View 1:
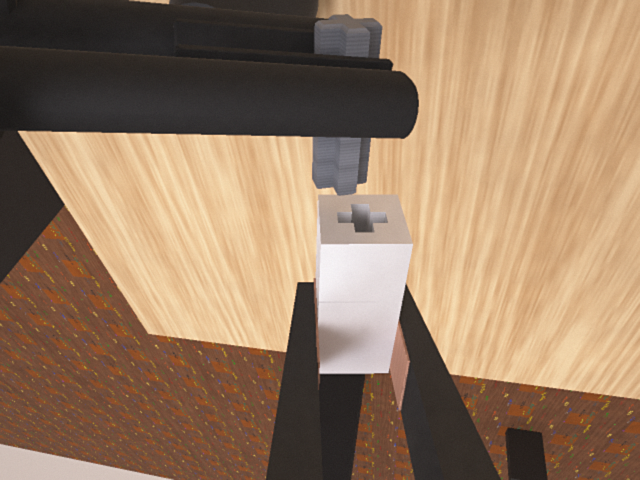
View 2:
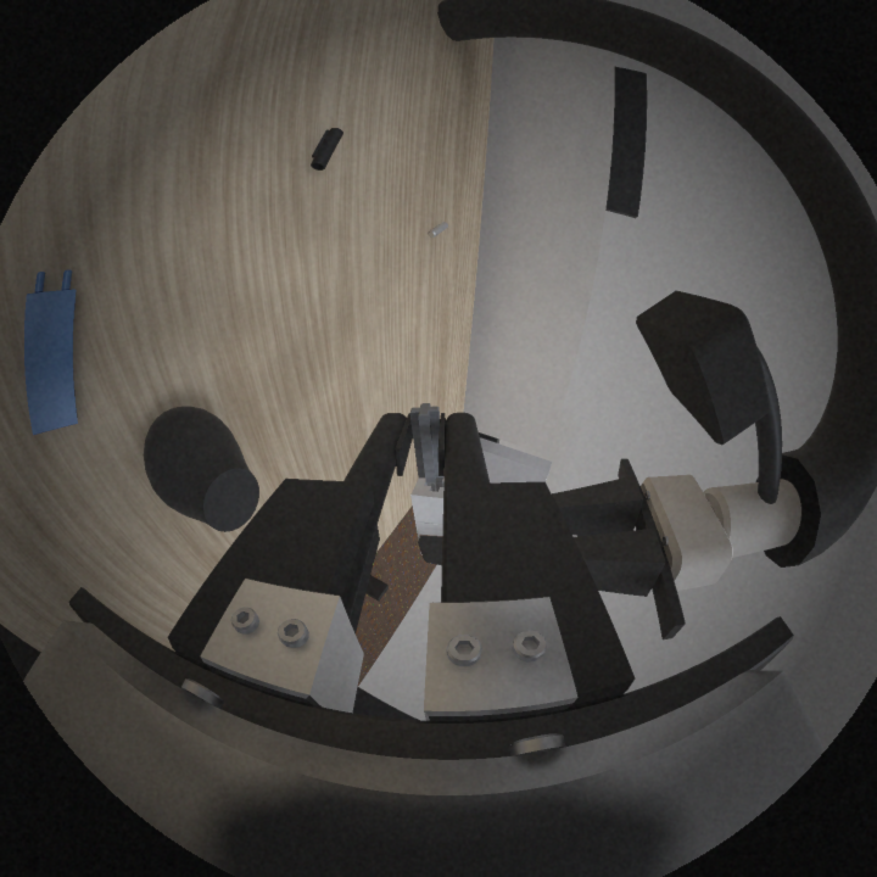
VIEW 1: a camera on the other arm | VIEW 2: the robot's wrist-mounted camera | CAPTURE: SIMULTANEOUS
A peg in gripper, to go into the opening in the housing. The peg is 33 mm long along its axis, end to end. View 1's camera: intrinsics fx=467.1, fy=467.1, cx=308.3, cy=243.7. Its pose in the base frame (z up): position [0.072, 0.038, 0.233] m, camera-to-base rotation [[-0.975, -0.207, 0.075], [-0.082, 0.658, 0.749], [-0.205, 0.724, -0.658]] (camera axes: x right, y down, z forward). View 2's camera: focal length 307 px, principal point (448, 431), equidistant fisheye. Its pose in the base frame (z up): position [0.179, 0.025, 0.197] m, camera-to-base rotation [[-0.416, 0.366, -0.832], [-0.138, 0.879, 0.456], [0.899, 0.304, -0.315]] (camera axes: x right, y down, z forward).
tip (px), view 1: (339, 183)
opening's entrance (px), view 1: (362, 217)
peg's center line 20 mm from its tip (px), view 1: (344, 94)
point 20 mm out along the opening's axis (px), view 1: (370, 138)
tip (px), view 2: (431, 475)
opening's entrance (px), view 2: (436, 483)
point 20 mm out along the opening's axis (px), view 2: (433, 448)
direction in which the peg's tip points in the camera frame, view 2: [0.05, 0.87, 0.48]
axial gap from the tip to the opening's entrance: 9.1 mm
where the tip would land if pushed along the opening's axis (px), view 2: (433, 491)
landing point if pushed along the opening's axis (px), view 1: (336, 216)
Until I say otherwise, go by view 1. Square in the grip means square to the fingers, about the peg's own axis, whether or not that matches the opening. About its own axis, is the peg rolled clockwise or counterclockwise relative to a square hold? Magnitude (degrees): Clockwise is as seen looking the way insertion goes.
0°
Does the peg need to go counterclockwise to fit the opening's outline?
No
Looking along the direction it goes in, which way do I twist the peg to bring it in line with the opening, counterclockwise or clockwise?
Twist it 13° clockwise.
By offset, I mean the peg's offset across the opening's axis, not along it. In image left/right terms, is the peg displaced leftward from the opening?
Yes
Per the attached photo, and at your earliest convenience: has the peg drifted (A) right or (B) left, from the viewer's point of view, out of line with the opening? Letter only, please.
B
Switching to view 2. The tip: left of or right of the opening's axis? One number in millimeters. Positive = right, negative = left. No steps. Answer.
-2.1
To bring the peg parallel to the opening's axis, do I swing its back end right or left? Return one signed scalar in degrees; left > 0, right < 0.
0
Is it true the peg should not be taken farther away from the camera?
No
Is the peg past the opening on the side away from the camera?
No
